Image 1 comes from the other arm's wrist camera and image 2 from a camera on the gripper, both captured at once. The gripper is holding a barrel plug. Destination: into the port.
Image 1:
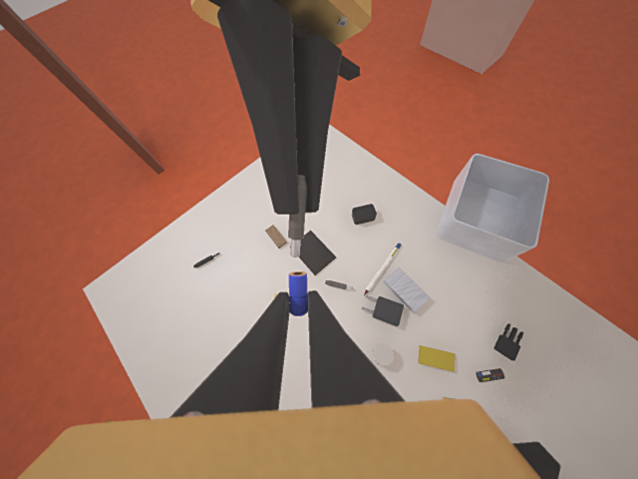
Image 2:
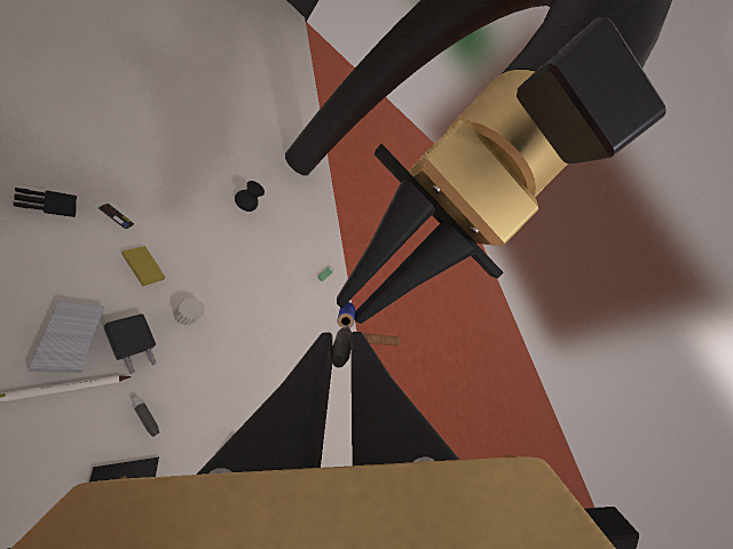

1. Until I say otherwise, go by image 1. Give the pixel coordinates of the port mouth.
(297, 273)
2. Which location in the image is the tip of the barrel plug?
(294, 256)
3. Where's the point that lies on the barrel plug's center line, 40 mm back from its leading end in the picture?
(298, 185)
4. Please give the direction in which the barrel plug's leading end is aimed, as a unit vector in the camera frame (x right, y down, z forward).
[-0.07, 0.98, 0.17]
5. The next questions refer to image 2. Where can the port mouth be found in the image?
(345, 321)
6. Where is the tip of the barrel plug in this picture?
(346, 329)
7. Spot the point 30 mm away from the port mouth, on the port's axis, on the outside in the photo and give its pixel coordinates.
(342, 342)
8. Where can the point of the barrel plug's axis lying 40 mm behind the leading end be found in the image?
(339, 356)
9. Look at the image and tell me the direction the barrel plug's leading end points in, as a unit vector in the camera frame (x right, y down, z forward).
[0.00, -0.11, 0.99]
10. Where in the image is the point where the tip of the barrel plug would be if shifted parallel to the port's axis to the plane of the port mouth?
(346, 323)
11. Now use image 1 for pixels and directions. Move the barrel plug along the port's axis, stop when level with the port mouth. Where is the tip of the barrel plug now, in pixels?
(295, 273)
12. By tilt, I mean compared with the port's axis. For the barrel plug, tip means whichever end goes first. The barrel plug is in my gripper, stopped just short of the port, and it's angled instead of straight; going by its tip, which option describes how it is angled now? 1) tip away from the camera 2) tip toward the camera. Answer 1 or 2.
1
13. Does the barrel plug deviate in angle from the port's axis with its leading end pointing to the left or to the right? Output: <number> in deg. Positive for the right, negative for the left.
-5
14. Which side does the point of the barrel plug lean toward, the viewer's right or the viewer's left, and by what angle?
The viewer's left, 5°
